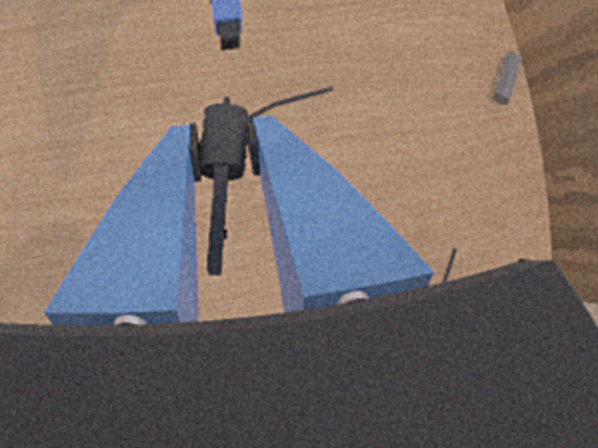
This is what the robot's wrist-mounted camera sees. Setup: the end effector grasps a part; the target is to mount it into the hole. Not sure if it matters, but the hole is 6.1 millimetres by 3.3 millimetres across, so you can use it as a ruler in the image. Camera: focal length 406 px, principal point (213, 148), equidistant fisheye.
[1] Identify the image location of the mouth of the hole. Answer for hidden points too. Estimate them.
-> (230, 44)

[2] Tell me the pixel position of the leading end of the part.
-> (227, 100)

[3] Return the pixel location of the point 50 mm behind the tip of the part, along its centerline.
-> (216, 242)

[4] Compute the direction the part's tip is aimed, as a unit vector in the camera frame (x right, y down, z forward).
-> [0.08, -0.89, 0.44]

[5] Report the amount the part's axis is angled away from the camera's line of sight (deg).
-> 57 deg

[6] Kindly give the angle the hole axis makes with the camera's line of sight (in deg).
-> 65 deg

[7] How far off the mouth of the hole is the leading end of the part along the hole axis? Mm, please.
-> 22.0 mm

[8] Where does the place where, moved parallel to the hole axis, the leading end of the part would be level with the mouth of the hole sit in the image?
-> (220, 44)

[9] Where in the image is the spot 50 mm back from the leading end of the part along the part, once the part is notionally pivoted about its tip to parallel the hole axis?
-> (242, 246)

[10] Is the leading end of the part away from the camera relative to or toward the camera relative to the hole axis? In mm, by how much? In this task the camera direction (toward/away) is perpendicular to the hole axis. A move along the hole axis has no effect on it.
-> Toward, 1.3 mm

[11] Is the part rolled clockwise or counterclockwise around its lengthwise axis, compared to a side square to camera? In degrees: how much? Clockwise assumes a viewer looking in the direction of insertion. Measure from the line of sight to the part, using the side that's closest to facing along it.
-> Unclear from this view: somewhere between 41 deg clockwise and 12 deg counterclockwise. I'd look again from closer, or from another side.

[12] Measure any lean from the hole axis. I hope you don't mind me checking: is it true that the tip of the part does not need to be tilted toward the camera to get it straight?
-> No

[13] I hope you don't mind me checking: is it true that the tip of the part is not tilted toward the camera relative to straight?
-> Yes

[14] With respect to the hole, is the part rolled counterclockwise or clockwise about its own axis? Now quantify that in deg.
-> Hard to tell from this view: probably between 25 deg clockwise and 28 deg counterclockwise. I'd look again from closer, or from another side.

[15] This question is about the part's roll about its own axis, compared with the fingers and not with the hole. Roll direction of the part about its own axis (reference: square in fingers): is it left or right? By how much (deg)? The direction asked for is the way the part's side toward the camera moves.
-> Hard to tell from this view: somewhere between 6 deg left and 47 deg right. A closer look or another angle would help.

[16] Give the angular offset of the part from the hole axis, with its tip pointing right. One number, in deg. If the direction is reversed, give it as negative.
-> +8

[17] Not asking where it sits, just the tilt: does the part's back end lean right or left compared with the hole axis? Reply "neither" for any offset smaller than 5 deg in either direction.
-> Left
